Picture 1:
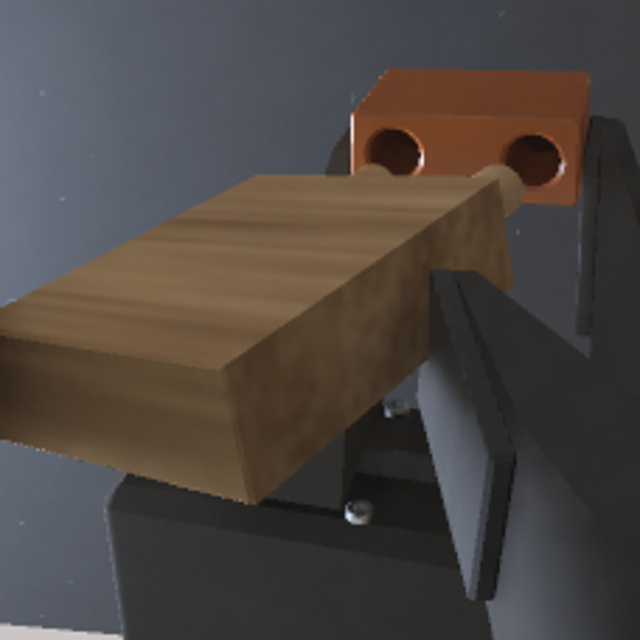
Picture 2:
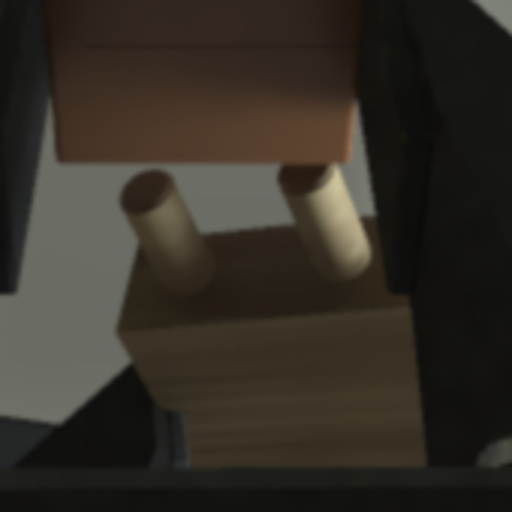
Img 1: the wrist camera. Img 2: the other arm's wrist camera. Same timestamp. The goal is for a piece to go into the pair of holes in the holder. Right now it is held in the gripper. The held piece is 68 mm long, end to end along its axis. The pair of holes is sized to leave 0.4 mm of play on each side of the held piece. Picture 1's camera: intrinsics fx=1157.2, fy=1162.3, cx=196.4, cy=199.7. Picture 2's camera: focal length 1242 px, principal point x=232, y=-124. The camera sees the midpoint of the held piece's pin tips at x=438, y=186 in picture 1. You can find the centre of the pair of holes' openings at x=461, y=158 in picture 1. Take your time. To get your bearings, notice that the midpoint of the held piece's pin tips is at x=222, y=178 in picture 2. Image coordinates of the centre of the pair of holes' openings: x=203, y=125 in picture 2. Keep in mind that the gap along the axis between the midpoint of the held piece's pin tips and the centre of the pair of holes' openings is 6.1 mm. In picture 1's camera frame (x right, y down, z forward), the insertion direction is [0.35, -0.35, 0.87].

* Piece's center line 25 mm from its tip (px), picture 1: x=338, y=251
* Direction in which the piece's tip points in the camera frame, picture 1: [0.64, -0.33, 0.69]
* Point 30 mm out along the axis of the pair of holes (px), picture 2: x=202, y=303
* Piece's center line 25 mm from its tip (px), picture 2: x=288, y=317
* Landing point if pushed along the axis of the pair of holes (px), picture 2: x=223, y=138
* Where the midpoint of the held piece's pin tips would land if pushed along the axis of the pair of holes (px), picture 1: x=445, y=171
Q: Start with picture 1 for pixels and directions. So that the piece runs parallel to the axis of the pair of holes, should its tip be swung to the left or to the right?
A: Left
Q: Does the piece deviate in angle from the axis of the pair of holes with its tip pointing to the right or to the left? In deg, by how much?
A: 17 deg right
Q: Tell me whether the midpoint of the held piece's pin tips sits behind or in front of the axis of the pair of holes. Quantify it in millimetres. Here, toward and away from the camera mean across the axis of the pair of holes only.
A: 2.8 mm behind
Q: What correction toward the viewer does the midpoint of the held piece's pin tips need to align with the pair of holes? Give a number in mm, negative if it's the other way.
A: 2.8
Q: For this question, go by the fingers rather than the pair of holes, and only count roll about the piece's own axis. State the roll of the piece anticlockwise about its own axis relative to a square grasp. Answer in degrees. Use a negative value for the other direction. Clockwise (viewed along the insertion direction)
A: 14
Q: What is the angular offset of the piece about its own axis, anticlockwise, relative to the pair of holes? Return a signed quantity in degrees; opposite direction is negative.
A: 10
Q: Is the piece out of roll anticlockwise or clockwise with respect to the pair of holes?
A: Anticlockwise
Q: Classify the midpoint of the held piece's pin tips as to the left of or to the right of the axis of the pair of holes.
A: Left
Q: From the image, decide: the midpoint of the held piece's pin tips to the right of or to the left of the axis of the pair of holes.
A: Left
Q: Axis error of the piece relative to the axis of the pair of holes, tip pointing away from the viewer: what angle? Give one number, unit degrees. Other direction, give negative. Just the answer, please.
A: -9
